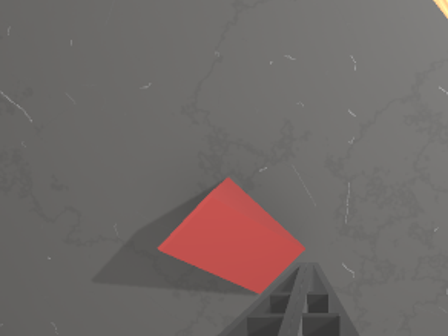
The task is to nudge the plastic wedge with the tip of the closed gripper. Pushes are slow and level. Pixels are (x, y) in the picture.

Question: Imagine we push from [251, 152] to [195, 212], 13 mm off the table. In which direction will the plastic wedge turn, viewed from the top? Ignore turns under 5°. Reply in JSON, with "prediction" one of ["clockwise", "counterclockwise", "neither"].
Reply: {"prediction": "counterclockwise"}
